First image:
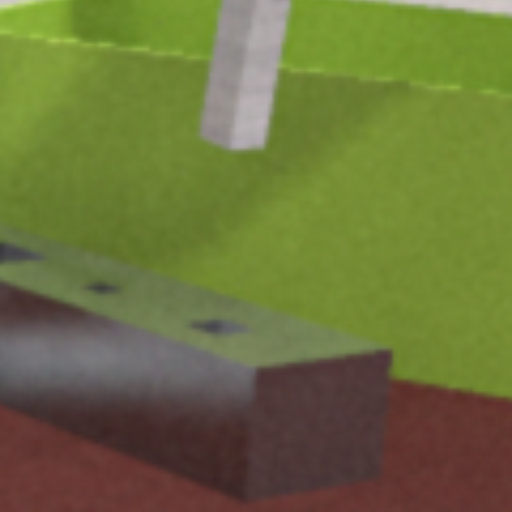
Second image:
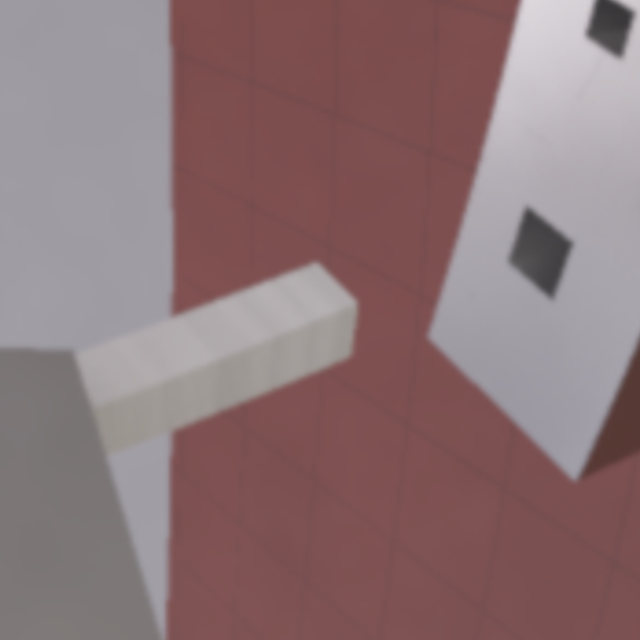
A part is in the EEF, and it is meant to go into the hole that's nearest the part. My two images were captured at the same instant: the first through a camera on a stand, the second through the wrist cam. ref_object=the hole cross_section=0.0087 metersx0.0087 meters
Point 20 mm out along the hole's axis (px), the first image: (228, 211)
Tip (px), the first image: (231, 141)
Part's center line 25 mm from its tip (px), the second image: (131, 389)
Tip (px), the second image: (333, 309)
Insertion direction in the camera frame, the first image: [-0.05, 0.98, 0.22]
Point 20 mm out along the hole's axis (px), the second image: (419, 289)
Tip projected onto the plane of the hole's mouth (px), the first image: (216, 327)
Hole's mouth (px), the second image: (539, 252)
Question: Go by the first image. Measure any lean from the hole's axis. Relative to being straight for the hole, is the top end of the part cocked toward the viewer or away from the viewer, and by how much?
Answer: Toward the viewer, 6°
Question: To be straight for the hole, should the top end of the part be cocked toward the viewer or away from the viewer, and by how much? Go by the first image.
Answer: Away from the viewer, 6°
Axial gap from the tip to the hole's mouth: 32 mm
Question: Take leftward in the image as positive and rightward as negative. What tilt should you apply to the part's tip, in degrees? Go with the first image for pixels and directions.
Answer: -5°
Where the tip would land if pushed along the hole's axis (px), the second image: (535, 249)
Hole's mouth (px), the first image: (219, 327)
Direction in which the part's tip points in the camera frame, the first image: [-0.12, 0.94, 0.33]
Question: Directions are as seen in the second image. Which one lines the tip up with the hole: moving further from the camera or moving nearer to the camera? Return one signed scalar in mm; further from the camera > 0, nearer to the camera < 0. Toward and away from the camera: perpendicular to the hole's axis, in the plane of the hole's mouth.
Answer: -1
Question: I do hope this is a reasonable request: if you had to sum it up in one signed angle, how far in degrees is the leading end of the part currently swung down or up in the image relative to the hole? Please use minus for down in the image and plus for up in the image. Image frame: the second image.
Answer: +5°
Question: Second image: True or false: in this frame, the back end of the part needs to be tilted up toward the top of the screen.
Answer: True
